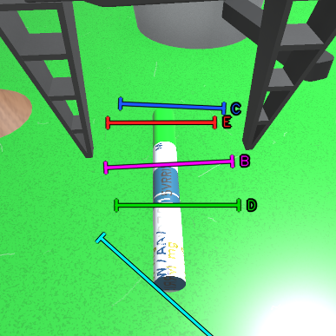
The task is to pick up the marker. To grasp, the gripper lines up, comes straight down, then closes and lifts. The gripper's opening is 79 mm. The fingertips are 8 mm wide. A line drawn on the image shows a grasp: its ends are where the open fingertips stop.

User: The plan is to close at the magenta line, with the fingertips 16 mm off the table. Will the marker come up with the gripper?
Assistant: No.
